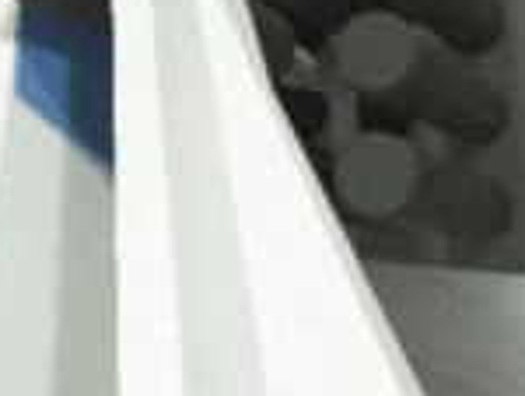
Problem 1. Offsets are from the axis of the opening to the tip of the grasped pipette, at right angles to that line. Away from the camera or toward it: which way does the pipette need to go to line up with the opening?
away
